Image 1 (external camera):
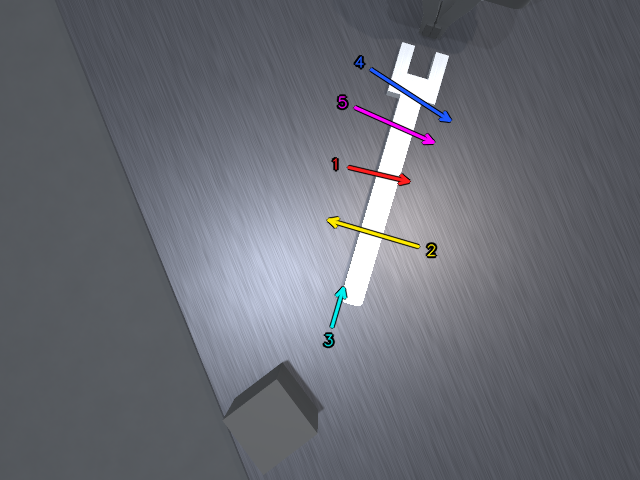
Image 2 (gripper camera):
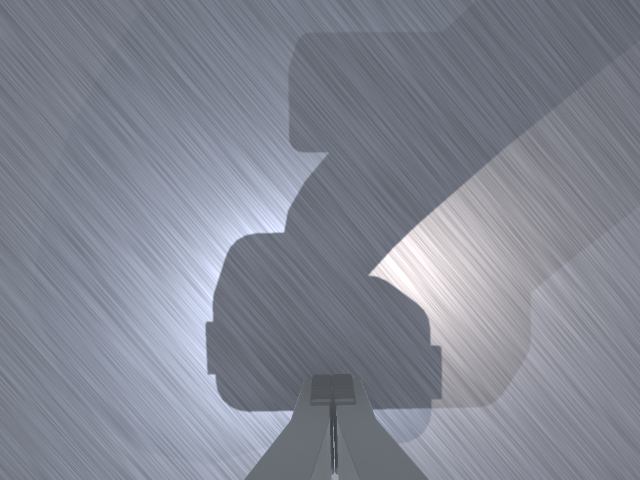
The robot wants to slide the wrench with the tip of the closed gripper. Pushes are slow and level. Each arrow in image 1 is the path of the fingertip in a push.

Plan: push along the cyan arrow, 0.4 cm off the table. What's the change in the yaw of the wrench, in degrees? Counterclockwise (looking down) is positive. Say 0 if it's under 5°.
0
